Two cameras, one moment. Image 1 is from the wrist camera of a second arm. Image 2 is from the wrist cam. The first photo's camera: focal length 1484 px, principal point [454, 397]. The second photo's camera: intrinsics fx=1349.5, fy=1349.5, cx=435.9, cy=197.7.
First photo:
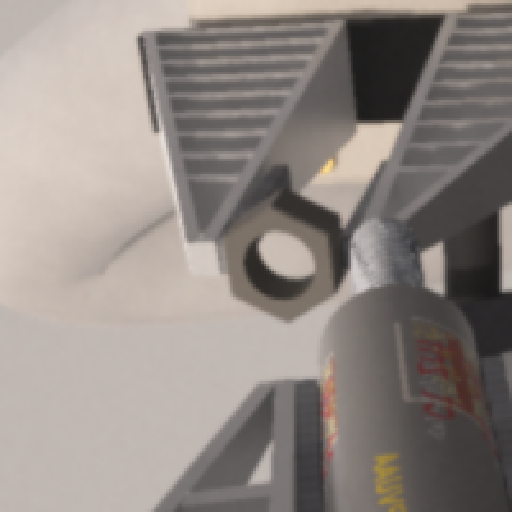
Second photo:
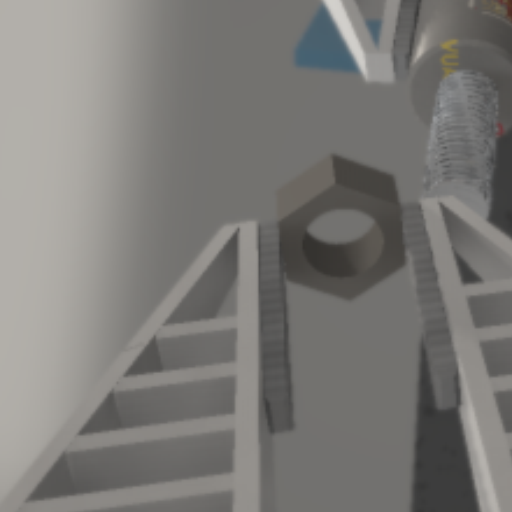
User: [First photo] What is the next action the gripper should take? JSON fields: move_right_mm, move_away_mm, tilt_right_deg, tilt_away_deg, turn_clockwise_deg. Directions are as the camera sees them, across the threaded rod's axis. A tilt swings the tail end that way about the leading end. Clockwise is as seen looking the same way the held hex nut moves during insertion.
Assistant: {"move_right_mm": 12.2, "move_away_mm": -3.7, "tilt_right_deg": -13, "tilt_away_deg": -5, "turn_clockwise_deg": 0}
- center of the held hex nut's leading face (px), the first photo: [279, 266]
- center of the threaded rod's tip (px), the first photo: [384, 246]
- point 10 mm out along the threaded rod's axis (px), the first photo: [379, 209]
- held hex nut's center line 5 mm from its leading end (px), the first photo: [289, 250]
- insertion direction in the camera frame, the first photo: [0.09, 0.53, -0.84]
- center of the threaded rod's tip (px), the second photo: [455, 209]
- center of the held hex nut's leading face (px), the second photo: [338, 210]
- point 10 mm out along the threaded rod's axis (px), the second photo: [449, 267]
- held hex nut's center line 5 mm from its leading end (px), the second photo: [342, 234]
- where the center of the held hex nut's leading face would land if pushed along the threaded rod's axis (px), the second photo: [343, 191]
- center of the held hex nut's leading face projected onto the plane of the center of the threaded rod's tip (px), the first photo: [279, 280]
